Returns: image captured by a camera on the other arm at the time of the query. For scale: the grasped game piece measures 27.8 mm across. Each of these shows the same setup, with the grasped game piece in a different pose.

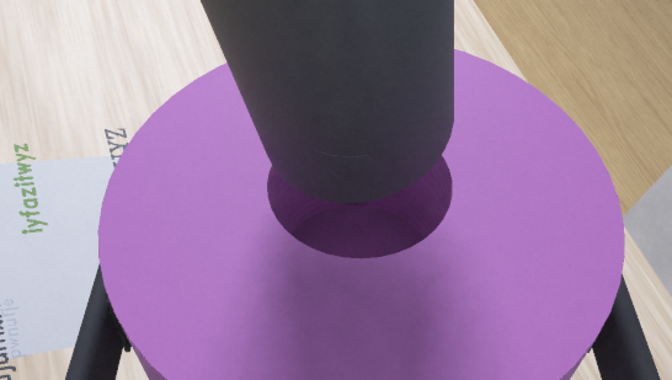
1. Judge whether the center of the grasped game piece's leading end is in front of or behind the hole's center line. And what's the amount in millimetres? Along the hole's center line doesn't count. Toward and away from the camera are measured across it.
behind, 2.0 mm

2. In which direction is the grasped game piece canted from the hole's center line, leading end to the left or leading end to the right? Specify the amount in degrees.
right, 8°

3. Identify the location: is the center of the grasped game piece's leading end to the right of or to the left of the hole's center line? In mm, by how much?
left, 0.7 mm

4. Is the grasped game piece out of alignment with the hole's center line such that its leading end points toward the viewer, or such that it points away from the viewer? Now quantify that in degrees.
away, 10°

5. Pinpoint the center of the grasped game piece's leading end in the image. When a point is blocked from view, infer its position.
(356, 121)

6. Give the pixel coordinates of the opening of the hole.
(359, 182)

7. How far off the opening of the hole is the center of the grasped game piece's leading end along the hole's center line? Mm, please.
11.1 mm

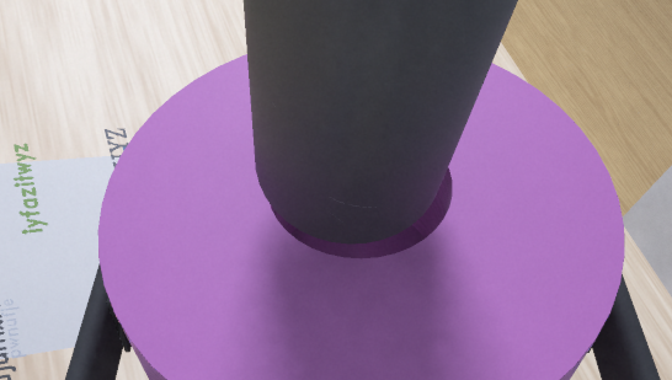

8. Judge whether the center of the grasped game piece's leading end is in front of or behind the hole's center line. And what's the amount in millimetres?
in front, 1.4 mm

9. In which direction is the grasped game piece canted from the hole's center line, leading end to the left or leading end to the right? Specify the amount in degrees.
left, 4°

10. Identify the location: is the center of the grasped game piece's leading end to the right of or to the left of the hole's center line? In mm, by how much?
left, 1.7 mm

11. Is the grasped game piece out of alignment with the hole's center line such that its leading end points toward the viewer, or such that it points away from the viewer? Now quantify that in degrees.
away, 12°

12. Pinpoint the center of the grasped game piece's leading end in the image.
(348, 160)

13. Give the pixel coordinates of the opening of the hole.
(359, 182)

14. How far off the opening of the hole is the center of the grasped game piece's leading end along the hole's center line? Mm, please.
6.6 mm

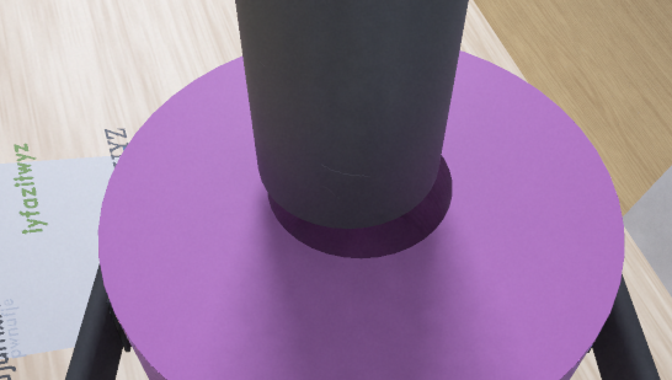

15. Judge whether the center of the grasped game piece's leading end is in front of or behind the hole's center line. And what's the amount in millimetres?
behind, 1.6 mm

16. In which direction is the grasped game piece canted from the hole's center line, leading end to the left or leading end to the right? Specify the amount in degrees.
0°

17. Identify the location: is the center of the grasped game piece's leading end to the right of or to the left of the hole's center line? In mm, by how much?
left, 1.9 mm

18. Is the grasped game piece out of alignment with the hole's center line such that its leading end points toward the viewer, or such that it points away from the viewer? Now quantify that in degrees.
0°

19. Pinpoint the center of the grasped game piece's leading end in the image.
(347, 159)

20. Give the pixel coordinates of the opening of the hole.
(359, 182)

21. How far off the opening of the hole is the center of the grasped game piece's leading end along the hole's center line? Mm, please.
3.6 mm

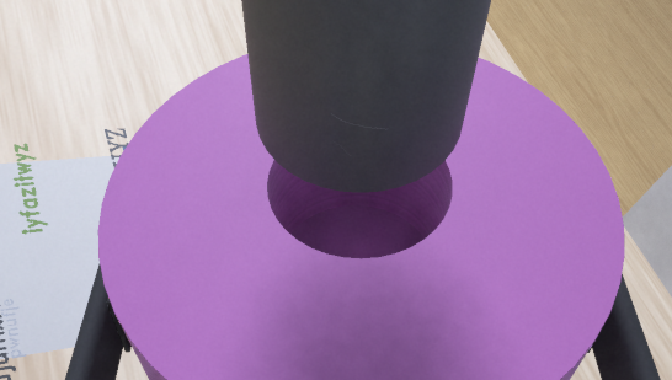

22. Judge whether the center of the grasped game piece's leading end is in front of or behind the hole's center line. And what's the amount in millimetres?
in front, 2.5 mm

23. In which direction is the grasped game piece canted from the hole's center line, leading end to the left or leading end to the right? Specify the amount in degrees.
left, 1°

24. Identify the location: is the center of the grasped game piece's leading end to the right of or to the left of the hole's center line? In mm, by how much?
left, 0.5 mm

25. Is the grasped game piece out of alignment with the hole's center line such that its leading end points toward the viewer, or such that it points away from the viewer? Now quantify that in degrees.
away, 1°

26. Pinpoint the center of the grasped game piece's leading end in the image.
(358, 114)

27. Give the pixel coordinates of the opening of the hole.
(359, 182)

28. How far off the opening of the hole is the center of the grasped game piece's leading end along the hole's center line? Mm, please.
16.7 mm

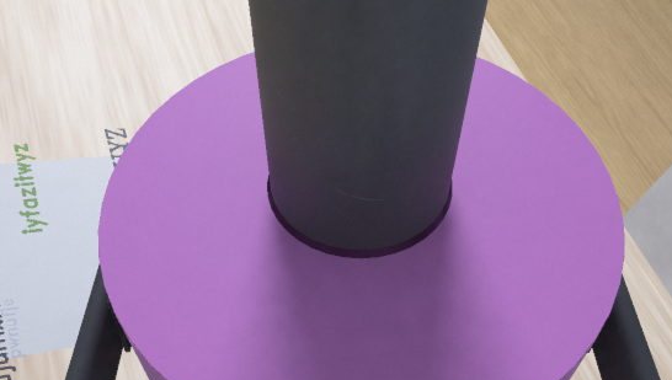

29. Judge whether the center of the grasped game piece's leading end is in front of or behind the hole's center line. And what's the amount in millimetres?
0.0 mm

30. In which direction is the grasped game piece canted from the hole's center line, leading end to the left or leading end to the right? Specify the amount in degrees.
0°

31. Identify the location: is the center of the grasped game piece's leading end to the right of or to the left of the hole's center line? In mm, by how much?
0.0 mm

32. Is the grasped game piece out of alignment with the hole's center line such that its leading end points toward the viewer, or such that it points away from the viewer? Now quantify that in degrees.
0°

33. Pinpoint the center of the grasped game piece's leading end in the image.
(359, 179)

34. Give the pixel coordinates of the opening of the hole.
(359, 182)

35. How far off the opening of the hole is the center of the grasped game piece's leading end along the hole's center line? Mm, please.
0.8 mm

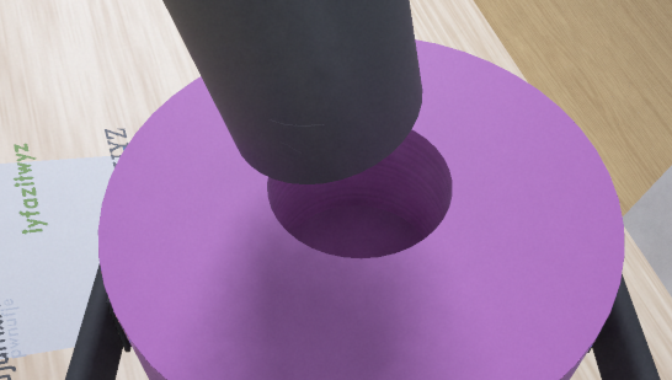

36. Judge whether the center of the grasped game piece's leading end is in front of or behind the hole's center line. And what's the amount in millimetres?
behind, 2.5 mm

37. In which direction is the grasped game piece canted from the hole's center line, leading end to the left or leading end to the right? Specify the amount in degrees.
right, 12°

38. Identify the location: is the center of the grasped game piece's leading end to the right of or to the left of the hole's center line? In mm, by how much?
left, 5.2 mm

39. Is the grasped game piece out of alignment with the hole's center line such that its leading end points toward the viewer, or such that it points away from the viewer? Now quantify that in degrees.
away, 4°

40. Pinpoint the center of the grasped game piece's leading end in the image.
(325, 108)

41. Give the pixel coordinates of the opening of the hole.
(359, 182)

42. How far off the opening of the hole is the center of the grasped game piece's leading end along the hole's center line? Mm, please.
13.3 mm

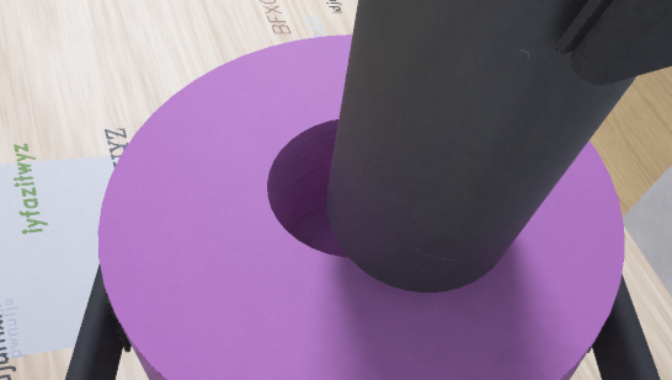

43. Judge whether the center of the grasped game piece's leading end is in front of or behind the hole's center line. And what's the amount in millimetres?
in front, 6.2 mm

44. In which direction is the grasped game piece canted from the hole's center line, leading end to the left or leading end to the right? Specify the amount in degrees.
left, 7°

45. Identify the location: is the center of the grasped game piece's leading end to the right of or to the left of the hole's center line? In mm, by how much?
right, 9.5 mm

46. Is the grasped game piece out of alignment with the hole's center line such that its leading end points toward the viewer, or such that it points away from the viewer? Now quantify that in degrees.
away, 10°

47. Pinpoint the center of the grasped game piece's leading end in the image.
(420, 206)

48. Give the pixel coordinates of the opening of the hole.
(359, 182)

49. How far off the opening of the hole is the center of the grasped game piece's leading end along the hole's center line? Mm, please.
2.9 mm

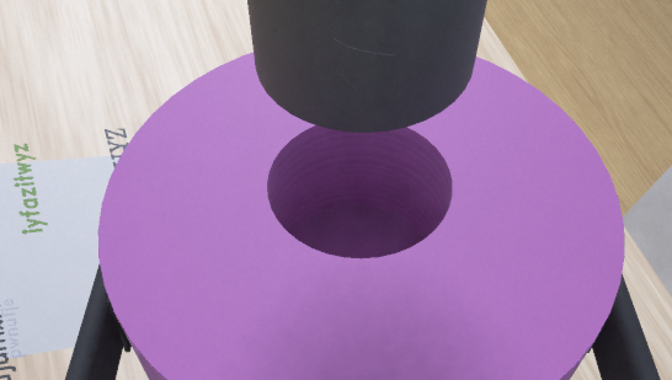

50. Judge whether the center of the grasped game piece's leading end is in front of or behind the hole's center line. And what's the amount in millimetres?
in front, 0.2 mm

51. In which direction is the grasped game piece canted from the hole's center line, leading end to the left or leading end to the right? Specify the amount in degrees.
0°

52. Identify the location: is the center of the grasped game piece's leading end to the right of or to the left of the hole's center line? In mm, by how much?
left, 0.1 mm

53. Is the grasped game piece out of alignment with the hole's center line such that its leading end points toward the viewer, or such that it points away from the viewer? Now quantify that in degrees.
0°

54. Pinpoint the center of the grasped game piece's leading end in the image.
(363, 57)

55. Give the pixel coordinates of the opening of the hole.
(359, 182)

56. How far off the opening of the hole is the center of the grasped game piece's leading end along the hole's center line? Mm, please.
24.3 mm
